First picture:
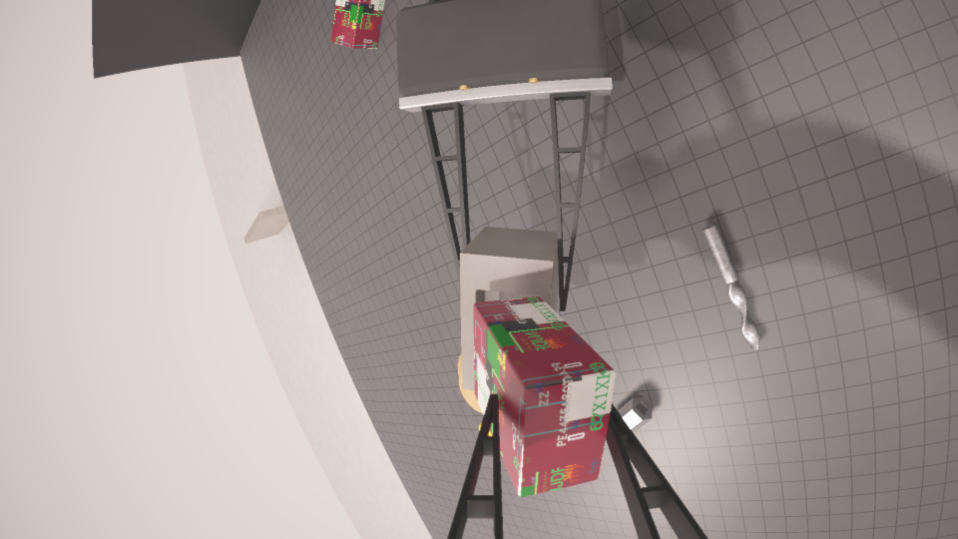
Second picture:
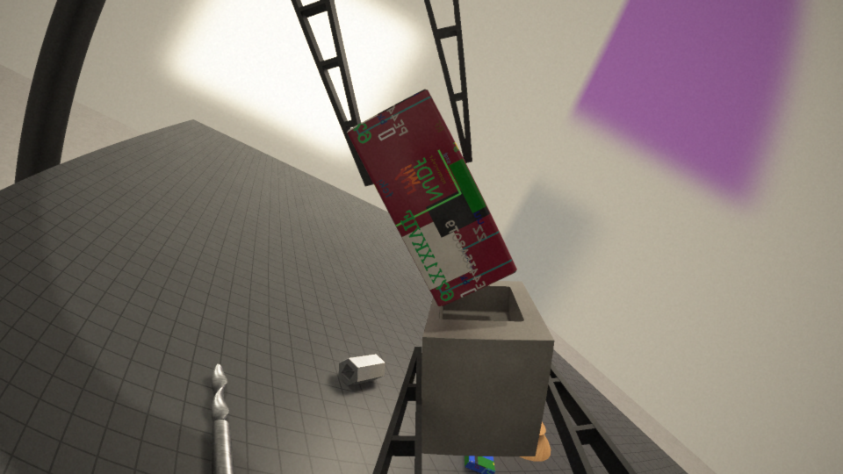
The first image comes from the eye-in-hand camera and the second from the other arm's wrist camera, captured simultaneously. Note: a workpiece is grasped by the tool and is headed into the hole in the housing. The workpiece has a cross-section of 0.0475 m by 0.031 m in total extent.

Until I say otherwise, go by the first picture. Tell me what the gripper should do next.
Tilt the workpiece's tail end 25.3° left and 12.5° away from the camera, pivoting on its leading end. Shift the workpiece 1.6 mm left and 3.3 mm away from the camera. Then slide it straight in.

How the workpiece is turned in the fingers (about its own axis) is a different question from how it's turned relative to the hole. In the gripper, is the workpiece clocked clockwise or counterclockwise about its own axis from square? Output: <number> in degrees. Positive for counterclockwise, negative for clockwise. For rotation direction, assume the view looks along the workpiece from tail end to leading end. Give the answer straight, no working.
0.5

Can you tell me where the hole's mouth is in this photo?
(507, 338)

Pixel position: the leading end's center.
(506, 347)

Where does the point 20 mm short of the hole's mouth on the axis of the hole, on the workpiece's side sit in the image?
(498, 359)

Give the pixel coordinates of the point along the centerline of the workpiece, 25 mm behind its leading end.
(524, 374)

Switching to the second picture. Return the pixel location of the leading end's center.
(474, 271)

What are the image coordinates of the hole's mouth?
(479, 300)

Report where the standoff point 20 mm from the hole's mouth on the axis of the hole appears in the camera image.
(481, 253)

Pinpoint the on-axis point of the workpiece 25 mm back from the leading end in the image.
(447, 216)

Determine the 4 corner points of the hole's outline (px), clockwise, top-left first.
(444, 284), (510, 286), (524, 321), (437, 319)

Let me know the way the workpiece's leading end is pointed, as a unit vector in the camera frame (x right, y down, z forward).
[0.46, 0.88, 0.14]

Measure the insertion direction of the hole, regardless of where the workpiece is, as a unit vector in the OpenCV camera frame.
[-0.02, 0.99, 0.15]

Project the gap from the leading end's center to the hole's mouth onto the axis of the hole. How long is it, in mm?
13.1 mm

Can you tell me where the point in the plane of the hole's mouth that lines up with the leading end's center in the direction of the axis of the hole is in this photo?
(473, 302)

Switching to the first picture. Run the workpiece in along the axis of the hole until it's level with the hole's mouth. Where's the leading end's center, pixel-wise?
(512, 334)

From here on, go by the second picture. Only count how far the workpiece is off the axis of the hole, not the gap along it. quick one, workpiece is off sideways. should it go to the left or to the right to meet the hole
to the right

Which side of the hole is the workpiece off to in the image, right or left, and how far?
Left, 2.4 mm

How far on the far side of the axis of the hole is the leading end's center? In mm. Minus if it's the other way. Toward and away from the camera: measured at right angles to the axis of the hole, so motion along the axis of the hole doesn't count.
-2.7

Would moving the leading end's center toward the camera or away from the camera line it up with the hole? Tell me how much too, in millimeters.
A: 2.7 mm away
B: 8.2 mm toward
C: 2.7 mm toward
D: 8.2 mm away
A
